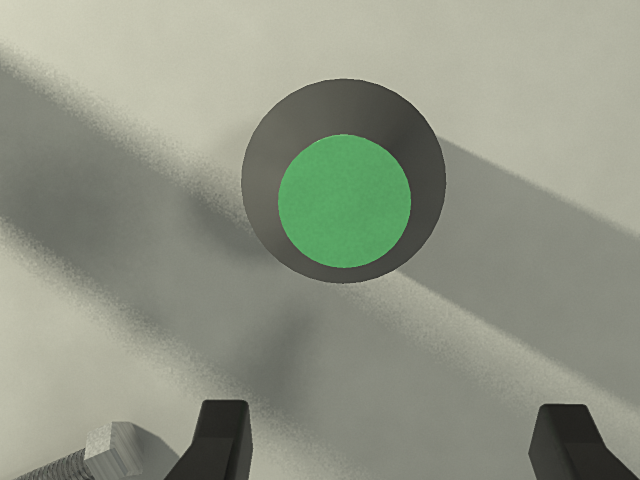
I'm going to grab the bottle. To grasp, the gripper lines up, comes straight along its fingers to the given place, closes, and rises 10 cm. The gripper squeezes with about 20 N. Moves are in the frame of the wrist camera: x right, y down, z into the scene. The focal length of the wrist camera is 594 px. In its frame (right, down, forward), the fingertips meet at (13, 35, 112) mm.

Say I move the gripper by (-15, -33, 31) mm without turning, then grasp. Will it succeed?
No.

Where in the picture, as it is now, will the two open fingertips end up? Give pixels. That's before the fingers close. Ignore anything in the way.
(205, 247) and (425, 248)

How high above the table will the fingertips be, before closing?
121 mm

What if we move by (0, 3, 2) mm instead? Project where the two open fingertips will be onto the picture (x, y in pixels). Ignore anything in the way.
(252, 437) and (528, 441)

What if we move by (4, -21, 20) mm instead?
(279, 302) and (518, 303)

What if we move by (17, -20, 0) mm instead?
(340, 322) and (623, 324)

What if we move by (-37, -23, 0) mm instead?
(56, 303) and (335, 305)

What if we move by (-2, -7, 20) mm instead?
(253, 364) and (492, 366)

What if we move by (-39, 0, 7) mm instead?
(64, 415) and (326, 419)

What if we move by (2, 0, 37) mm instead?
(275, 379) and (486, 381)
